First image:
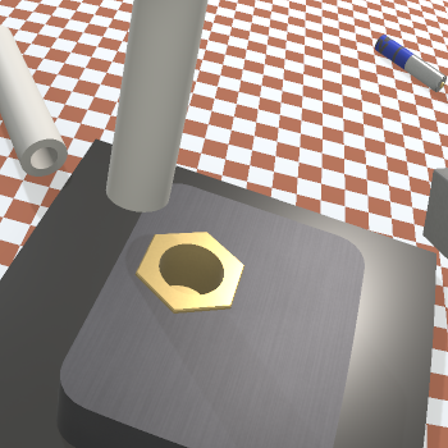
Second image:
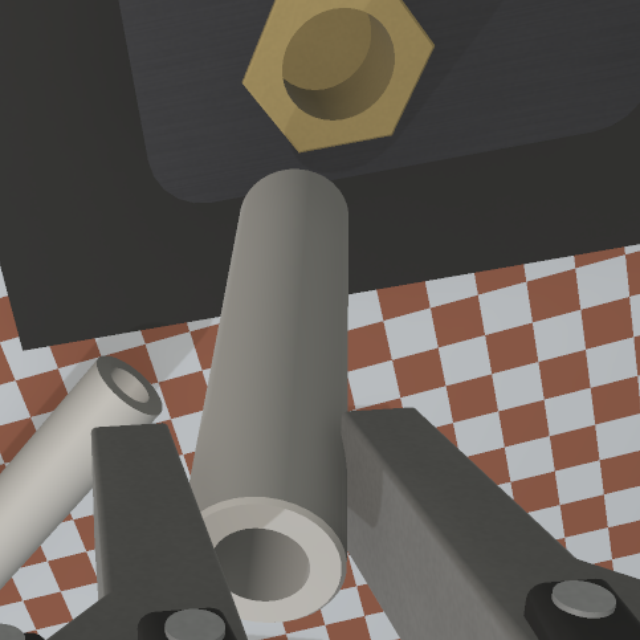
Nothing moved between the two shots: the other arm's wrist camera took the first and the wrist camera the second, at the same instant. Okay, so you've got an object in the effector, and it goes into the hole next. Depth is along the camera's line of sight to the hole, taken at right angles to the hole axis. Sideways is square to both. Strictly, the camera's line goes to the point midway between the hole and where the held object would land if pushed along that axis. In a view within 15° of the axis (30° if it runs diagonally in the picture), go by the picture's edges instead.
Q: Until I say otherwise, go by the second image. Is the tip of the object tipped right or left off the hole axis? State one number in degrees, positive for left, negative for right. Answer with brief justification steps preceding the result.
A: Tip at [293, 219]
50 mm back along its center line: [277, 385]
If it were straight, that would be at [348, 362]
The difference has a component of 73.6 px left
At about 7.81 px/mm, that's 73.6 / 7.81 = 9.4 mm
Its rear end leans asin(9.4 / 50) = 11° that way, so its tip points right
Answer: -11

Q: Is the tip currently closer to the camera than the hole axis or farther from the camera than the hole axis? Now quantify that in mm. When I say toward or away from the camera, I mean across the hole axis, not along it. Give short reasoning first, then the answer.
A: The second image: tip at [293, 219], hole at [338, 65]
The first image: tip at [137, 193], hole at [191, 268]
Let g be the gap along the axis, d the offset away from the second image's camera, and s the offset to the right in the second image
s ≈ -17.5 mm
In the second image it looks 16.0 mm out along the axis: 0.3 g + 0.94 d + 0.14 s = 16.0
In the first image it looks 15.9 mm out along the axis: 0.66 g - 0.19 d - 0.72 s = 15.9
Solving: g = 9.8 mm, d = 16.5 mm
Answer: farther, 16.5 mm

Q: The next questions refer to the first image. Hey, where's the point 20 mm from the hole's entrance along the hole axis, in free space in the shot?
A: [206, 218]

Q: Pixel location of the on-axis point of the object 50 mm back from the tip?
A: [166, 24]

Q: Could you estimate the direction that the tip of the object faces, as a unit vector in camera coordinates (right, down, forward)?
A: [-0.12, 0.85, 0.50]

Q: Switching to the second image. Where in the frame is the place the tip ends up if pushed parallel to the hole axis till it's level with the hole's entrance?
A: [285, 198]

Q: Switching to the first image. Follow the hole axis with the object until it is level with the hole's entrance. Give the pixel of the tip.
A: [133, 217]
